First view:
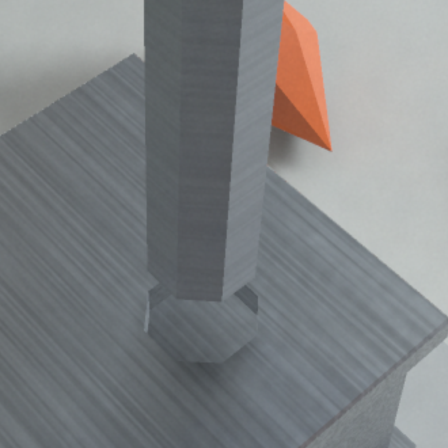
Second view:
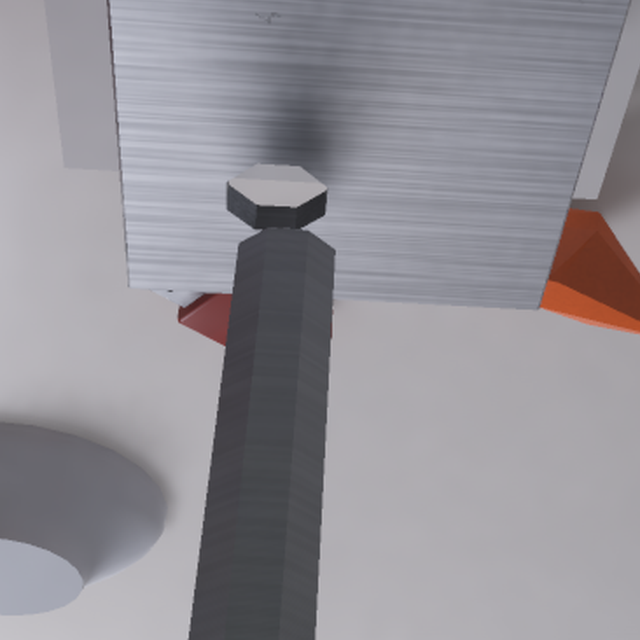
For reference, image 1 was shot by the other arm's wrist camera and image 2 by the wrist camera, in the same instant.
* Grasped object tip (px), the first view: (202, 257)
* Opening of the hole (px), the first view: (201, 313)
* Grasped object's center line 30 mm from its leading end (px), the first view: (211, 63)
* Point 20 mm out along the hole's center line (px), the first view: (200, 205)
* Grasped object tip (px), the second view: (286, 256)
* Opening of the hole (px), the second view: (276, 198)
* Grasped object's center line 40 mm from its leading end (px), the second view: (255, 602)
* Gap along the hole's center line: 7 mm
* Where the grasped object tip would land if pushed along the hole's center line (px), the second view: (289, 208)
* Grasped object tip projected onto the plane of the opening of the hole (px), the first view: (202, 294)
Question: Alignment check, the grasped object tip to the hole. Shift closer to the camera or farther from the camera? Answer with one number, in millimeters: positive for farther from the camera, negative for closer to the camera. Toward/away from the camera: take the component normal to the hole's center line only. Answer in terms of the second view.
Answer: -2
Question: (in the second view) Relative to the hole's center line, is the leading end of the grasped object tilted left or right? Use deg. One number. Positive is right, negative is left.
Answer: 1
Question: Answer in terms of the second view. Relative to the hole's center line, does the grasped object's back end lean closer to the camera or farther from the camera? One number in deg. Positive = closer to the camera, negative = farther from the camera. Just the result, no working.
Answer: -2
